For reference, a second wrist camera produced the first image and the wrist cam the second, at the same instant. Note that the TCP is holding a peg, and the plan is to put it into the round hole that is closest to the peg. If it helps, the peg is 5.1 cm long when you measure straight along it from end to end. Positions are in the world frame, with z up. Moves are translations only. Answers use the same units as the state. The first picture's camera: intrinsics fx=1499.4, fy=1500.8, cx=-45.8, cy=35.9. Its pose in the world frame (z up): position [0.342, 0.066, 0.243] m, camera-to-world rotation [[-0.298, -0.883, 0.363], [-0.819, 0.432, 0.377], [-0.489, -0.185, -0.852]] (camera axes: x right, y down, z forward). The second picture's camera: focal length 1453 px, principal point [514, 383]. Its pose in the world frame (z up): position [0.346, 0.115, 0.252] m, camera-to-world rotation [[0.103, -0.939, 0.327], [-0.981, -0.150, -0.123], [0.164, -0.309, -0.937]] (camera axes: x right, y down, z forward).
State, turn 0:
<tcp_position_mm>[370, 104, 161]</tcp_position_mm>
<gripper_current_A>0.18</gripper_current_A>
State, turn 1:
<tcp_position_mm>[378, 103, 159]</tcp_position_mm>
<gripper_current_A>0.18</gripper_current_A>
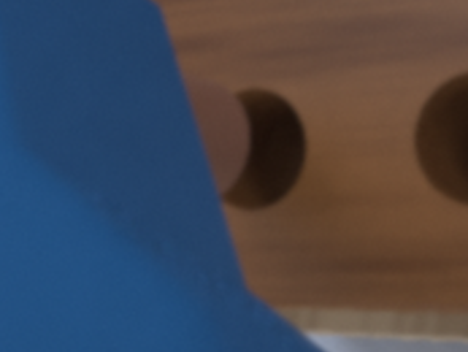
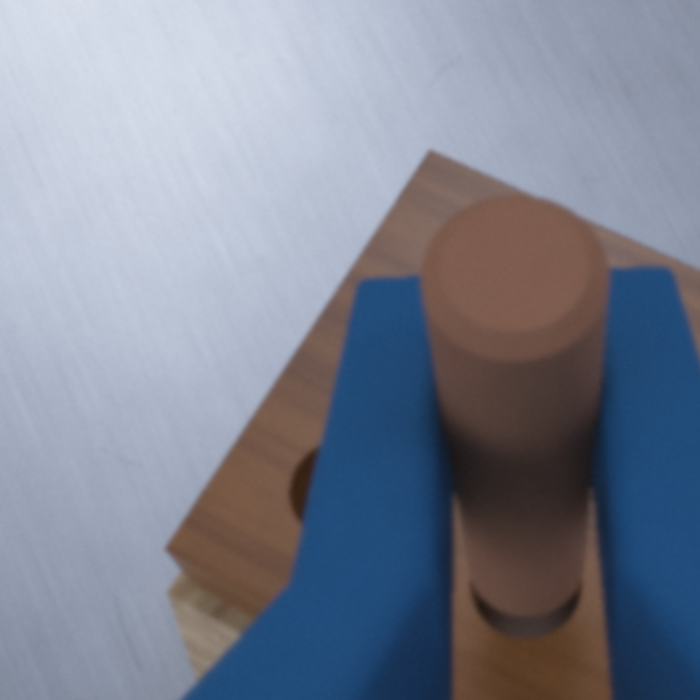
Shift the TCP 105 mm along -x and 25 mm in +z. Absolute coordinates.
[273, 103, 184]
